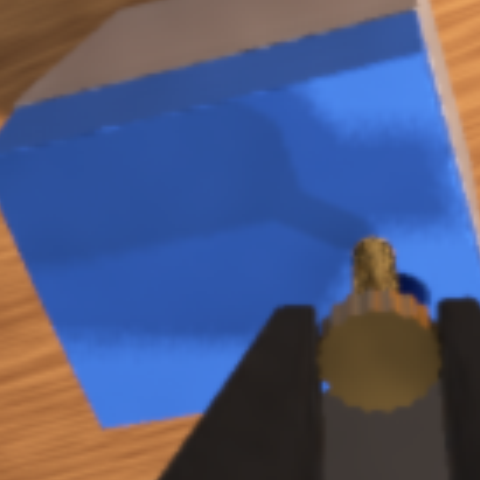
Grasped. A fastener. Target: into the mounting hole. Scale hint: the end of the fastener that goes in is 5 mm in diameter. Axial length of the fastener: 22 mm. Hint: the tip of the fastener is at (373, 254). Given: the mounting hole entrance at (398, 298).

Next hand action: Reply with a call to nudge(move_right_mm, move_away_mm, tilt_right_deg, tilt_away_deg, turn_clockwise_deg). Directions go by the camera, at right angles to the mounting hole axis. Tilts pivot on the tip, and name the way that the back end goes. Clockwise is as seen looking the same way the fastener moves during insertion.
nudge(2.8, 7.9, -1, 2, 0)
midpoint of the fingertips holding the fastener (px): (377, 329)
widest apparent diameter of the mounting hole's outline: 54 px
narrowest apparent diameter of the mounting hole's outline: 45 px
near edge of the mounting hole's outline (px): (398, 276)
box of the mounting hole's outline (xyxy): [372, 276, 425, 320]
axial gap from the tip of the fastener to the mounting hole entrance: 3 mm
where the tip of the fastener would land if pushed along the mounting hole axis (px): (373, 242)
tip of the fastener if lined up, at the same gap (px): (399, 312)
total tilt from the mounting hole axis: 3°
